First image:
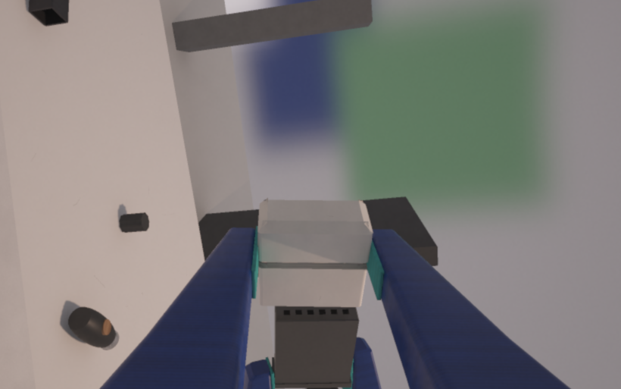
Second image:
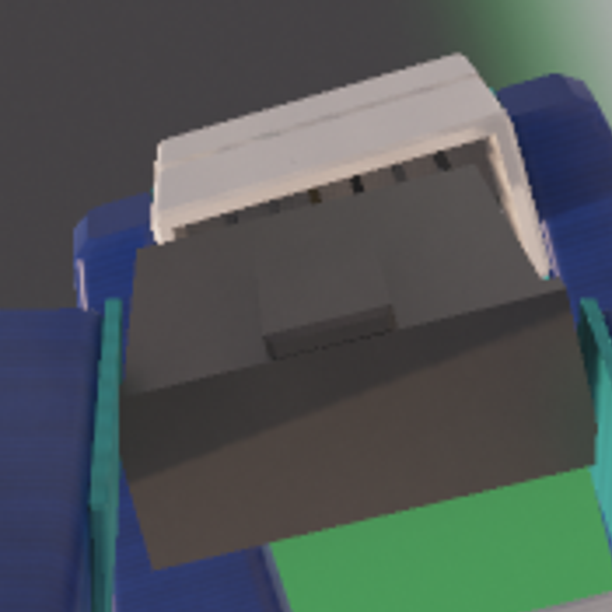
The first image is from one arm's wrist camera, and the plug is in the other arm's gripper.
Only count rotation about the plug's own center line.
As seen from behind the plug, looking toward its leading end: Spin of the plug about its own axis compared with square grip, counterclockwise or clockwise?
counterclockwise
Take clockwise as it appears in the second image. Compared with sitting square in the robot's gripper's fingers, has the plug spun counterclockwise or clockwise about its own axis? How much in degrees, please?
counterclockwise, 14 degrees
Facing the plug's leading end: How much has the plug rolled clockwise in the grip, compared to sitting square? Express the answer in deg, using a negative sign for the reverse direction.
14
